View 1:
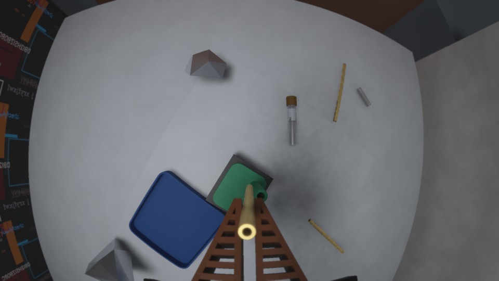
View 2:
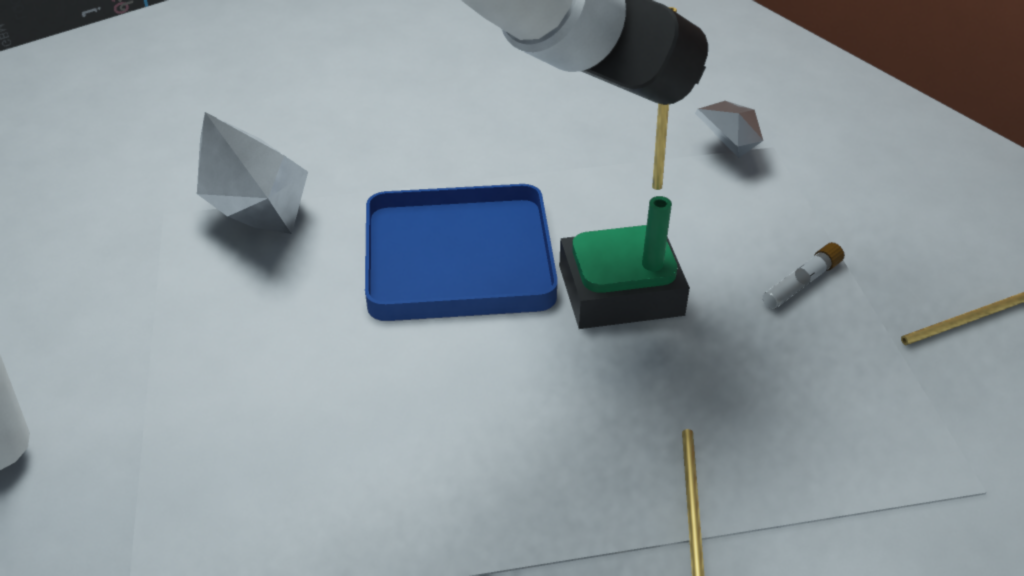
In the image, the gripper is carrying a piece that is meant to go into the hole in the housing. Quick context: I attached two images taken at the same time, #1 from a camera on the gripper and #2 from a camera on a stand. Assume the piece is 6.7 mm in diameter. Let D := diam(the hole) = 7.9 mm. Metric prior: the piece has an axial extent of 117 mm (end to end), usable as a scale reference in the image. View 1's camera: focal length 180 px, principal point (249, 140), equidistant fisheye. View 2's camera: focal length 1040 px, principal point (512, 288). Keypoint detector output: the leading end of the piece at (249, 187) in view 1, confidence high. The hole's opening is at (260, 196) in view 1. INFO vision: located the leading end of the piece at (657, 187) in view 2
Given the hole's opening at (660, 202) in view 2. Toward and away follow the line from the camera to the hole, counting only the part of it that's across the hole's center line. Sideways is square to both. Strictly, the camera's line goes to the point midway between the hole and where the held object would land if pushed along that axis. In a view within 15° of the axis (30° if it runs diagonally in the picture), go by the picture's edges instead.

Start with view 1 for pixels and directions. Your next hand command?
Swing the piece's back end 3° right and 6° to the far side, pivoting on its tip. Shift the piece 5.7 mm right and 14.1 mm to the far side. Then guide it straight in.
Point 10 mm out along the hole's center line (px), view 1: (262, 198)
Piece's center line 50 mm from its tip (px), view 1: (249, 197)
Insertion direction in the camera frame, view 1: [-0.09, 0.05, 0.99]
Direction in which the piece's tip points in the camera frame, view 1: [0.01, 0.12, 0.99]
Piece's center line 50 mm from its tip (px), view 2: (662, 116)
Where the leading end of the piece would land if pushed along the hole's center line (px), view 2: (657, 187)
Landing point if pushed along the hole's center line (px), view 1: (249, 187)
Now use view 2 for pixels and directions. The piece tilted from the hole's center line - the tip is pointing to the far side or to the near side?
Near side
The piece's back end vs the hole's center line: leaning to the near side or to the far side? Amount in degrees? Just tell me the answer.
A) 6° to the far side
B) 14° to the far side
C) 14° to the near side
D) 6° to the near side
A
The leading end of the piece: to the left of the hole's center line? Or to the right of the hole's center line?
Left
